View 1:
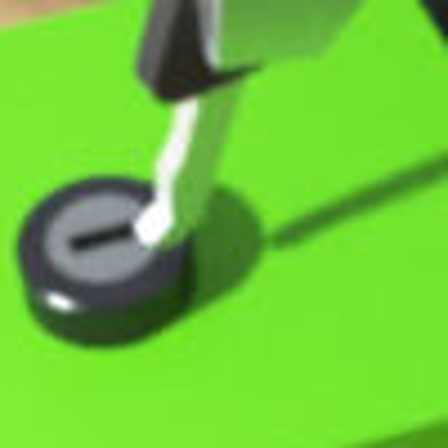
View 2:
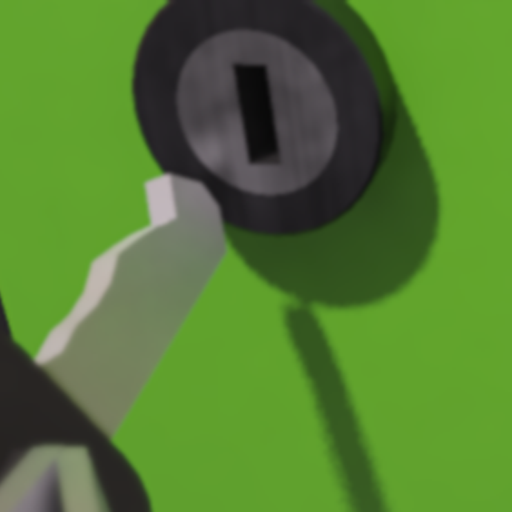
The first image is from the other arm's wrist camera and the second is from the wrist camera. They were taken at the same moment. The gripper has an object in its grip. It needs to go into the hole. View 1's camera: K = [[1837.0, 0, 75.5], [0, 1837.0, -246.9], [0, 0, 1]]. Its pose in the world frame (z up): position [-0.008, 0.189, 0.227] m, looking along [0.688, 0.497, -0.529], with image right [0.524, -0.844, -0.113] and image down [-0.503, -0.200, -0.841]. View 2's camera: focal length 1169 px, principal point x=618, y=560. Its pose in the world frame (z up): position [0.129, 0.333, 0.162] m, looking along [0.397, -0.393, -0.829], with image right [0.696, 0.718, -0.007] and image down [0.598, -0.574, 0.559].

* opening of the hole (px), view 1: x=102, y=237
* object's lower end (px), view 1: x=164, y=238
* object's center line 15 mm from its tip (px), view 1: x=189, y=158
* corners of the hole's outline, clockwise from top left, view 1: x=66, y=237, x=133, y=220, x=139, y=237, x=72, y=255
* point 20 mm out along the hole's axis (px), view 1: x=85, y=122
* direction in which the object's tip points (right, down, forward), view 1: [-0.17, 0.80, 0.58]
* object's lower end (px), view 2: x=198, y=199
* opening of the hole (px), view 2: x=257, y=115
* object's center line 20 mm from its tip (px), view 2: x=108, y=332
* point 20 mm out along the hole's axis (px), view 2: x=190, y=177
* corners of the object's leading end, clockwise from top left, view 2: x=178, y=191, x=201, y=183, x=218, y=207, x=195, y=215
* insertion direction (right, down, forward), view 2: [0.01, -0.56, 0.83]
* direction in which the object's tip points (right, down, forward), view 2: [0.14, -0.75, 0.65]
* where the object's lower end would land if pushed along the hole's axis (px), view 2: x=209, y=189
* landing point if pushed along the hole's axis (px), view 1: x=166, y=256
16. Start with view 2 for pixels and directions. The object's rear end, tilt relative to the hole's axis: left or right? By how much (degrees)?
left, 7.4°
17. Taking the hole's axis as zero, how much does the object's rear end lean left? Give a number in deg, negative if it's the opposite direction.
+7.4
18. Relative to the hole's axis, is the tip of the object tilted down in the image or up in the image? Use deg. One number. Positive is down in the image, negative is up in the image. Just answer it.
-14.9
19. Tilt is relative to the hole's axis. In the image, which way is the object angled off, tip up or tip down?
Tip up
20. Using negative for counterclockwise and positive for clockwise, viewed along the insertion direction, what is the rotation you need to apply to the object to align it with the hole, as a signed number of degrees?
+22.3°
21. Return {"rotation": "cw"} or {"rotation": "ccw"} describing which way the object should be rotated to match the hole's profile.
{"rotation": "cw"}
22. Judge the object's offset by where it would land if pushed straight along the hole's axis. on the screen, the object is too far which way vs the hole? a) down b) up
a
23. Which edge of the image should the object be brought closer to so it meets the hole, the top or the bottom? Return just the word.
top
